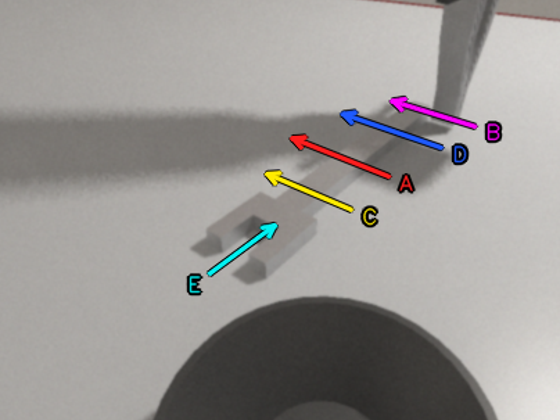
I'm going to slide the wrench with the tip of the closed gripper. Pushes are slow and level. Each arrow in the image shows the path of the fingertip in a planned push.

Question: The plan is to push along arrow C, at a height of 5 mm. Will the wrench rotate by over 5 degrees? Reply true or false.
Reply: true
